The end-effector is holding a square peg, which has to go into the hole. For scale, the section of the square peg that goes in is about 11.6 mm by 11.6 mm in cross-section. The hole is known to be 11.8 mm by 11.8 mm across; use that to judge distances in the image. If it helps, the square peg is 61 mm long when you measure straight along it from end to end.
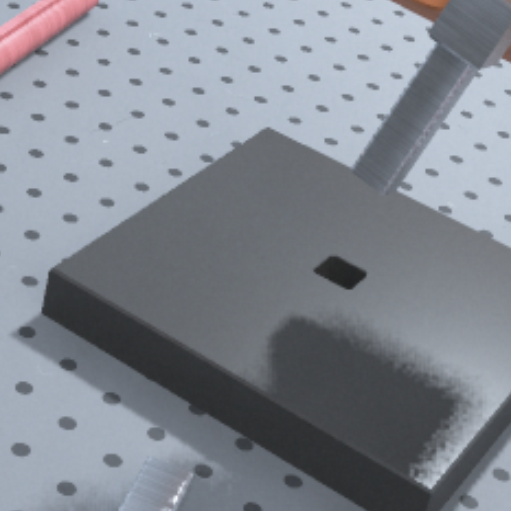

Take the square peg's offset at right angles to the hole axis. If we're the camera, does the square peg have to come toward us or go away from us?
away from us

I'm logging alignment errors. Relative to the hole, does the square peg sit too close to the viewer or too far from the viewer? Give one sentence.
It sits too close to the viewer.

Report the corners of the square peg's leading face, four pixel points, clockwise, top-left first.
(349, 169), (363, 163), (397, 190), (383, 196)

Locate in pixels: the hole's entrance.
(340, 271)

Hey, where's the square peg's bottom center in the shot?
(373, 179)

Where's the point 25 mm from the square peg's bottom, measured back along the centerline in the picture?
(424, 104)

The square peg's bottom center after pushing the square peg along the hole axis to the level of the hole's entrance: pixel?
(344, 282)

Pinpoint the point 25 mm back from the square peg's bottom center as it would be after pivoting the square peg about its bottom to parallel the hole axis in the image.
(396, 99)

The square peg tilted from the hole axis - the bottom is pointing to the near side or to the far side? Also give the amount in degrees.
11 degrees to the near side

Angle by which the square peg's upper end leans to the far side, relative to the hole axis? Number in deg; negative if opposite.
11

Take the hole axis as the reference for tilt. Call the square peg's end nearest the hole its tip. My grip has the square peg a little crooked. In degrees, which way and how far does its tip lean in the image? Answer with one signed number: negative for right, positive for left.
17°

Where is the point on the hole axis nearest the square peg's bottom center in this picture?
(369, 169)

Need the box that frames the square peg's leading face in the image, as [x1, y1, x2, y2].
[349, 163, 397, 196]

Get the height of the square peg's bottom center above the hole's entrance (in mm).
33.7
